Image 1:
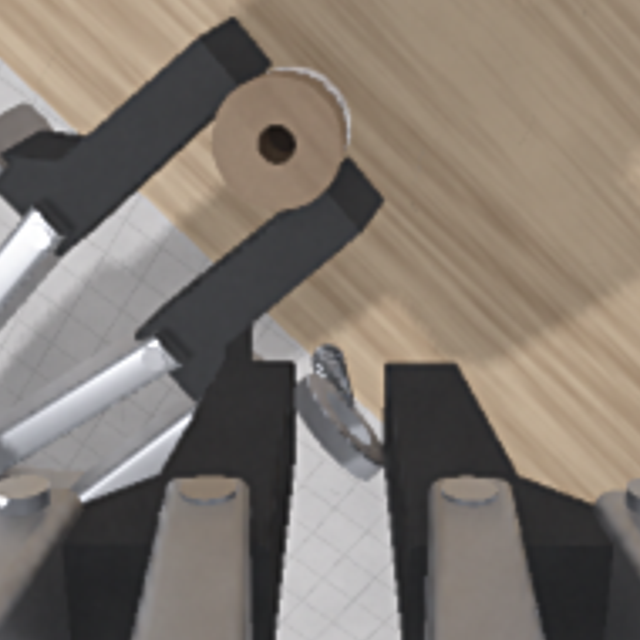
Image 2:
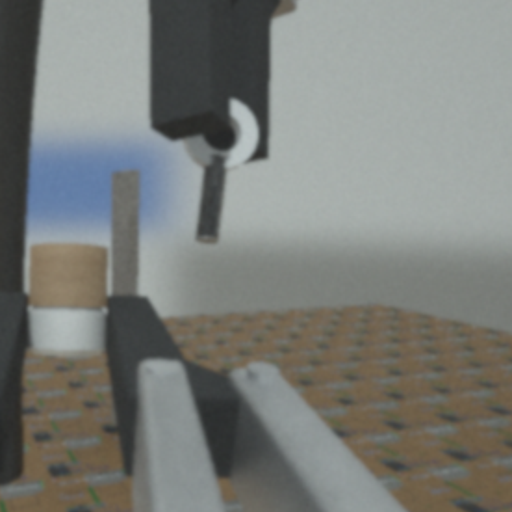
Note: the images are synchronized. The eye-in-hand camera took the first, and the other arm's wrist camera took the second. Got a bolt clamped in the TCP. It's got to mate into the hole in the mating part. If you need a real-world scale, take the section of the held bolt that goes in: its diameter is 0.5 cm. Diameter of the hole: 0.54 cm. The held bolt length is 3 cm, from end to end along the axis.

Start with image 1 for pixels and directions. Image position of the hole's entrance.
(276, 144)
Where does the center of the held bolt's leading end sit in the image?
(327, 359)
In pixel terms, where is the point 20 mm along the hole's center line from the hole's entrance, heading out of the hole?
(255, 166)
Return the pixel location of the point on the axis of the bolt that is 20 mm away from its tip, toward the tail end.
(338, 416)
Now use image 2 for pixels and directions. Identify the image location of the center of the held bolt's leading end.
(206, 241)
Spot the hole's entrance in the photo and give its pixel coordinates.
(69, 247)
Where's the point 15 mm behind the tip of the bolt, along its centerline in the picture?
(215, 170)
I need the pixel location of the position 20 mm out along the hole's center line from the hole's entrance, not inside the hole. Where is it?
(71, 160)
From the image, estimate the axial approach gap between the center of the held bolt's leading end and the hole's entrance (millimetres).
0.5
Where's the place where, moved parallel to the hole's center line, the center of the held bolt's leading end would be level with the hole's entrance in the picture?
(206, 243)
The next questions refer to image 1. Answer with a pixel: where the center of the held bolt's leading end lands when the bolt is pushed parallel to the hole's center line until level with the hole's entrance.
(328, 357)
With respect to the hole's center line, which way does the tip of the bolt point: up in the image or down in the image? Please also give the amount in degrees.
2.4° up
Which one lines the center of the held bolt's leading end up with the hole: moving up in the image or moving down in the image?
up
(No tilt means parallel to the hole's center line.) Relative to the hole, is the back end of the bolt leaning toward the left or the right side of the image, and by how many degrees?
Toward the right side, 8.0 degrees
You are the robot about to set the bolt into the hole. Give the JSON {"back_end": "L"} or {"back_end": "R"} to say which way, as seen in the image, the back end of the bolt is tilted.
{"back_end": "R"}
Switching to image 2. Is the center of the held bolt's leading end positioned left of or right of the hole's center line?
right
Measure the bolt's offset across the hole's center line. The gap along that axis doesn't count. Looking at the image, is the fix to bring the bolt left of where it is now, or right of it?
The fix is to bring it left.
